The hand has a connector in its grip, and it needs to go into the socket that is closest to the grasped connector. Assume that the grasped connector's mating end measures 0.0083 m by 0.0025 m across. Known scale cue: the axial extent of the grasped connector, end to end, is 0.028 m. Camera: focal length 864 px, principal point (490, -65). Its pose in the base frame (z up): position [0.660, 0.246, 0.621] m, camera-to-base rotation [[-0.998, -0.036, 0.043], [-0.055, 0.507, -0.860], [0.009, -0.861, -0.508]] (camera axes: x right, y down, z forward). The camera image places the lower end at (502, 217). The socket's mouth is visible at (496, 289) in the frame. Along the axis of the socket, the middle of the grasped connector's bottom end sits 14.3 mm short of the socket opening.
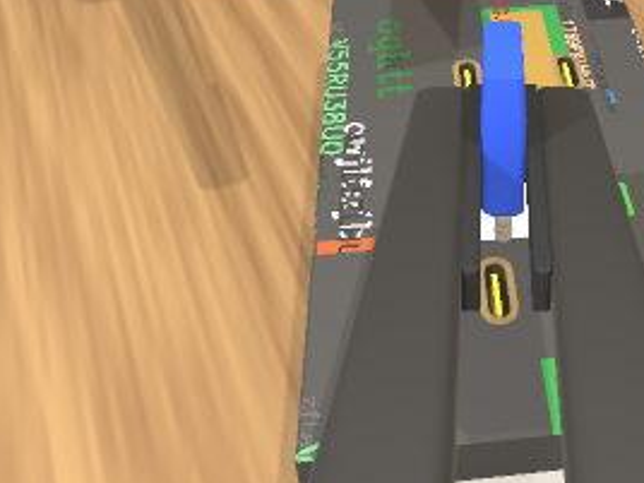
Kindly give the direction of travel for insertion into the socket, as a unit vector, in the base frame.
[0.00, 0.00, -1.00]
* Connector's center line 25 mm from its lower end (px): (503, 69)
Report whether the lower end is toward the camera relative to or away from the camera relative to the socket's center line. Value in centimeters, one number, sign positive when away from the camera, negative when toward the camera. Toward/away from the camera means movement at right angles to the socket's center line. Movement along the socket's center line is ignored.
0.0
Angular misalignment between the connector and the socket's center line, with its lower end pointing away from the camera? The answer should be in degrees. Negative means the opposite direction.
0
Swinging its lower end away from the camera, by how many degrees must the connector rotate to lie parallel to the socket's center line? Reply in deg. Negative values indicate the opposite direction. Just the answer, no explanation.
0
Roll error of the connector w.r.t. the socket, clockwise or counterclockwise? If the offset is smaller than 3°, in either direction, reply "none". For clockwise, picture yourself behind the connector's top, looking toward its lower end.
Clockwise
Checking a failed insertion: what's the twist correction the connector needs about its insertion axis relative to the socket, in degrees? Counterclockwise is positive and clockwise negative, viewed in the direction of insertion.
6°
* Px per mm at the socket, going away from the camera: 6.1
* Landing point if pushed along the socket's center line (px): (501, 288)
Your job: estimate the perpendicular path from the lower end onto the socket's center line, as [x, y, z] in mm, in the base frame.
[0.6, 0.3, 0.0]
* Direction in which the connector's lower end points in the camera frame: [0.00, 0.86, 0.51]
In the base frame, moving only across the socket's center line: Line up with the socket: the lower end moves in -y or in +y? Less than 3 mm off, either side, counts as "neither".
neither
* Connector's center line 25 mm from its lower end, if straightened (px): (506, 69)
